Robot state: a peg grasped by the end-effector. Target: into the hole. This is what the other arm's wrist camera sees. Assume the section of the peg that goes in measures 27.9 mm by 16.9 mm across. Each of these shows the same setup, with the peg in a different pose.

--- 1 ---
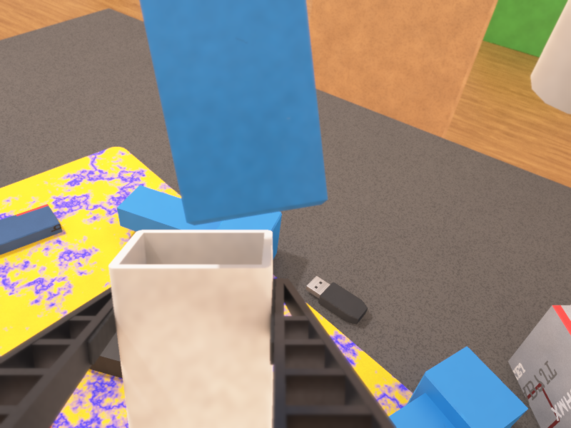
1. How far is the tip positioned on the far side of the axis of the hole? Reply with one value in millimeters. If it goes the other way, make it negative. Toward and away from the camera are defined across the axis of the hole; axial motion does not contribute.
-5
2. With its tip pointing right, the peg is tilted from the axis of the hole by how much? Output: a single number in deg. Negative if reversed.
8
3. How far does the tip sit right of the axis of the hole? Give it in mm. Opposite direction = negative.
13

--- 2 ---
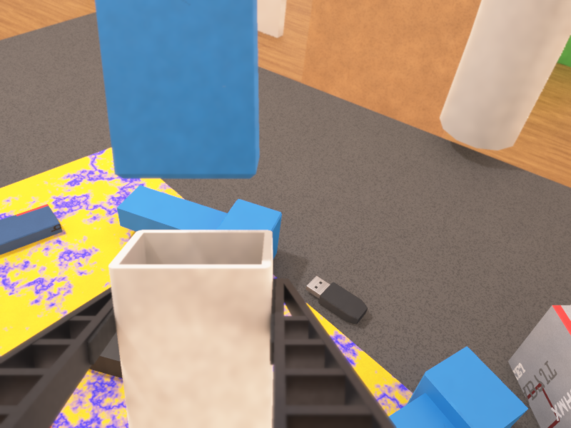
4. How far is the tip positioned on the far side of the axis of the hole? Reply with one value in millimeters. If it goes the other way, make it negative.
0
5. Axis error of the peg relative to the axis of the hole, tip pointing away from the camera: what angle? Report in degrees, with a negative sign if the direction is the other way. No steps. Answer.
0
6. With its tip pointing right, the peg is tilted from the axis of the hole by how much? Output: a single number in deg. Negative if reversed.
0
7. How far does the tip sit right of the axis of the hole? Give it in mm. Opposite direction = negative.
0

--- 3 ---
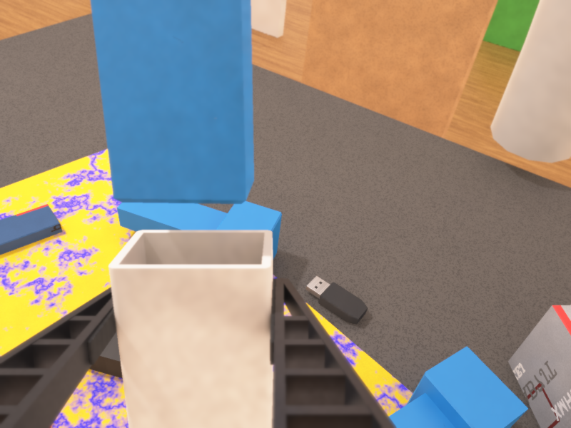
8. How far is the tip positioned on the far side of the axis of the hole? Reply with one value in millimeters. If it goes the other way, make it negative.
3
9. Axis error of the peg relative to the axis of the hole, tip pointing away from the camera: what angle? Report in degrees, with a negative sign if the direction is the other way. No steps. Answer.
0
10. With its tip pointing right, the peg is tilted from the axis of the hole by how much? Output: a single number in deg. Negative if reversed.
0
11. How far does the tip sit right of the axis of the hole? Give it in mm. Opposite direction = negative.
-1

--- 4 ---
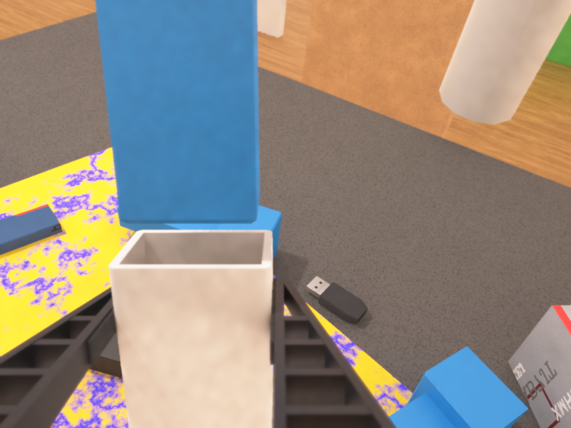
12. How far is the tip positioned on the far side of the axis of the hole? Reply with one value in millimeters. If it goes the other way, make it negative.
0
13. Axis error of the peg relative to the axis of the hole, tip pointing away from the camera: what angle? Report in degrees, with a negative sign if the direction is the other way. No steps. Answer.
0
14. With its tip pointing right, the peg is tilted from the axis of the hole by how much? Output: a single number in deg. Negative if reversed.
0
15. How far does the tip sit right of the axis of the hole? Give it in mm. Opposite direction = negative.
0
